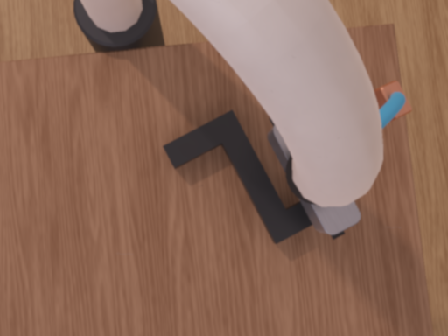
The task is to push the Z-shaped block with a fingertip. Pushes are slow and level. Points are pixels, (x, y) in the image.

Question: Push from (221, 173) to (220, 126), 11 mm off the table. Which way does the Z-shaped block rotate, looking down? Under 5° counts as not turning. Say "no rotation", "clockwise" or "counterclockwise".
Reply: clockwise
